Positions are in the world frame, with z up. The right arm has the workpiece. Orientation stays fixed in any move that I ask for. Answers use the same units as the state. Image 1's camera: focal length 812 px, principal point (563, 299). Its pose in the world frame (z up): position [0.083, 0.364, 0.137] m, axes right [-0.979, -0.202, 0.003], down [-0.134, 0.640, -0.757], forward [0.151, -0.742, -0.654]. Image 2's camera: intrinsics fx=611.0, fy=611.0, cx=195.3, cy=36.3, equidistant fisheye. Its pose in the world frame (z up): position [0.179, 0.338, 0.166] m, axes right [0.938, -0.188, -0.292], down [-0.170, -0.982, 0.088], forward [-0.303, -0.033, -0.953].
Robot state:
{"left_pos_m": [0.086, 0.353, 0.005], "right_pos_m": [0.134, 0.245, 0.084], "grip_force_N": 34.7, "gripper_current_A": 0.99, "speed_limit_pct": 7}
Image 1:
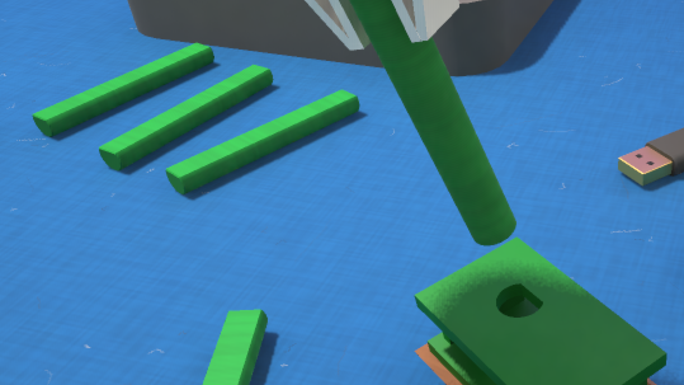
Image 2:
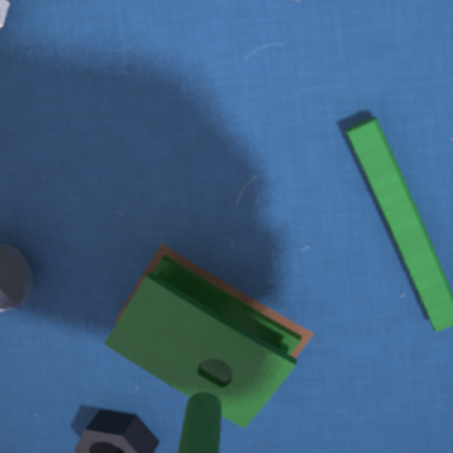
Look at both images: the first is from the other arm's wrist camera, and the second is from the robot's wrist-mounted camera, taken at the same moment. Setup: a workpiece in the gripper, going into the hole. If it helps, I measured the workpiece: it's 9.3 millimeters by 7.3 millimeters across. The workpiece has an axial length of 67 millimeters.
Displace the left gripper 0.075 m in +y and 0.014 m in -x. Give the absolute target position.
[0.072, 0.428, 0.005]
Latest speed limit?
7%
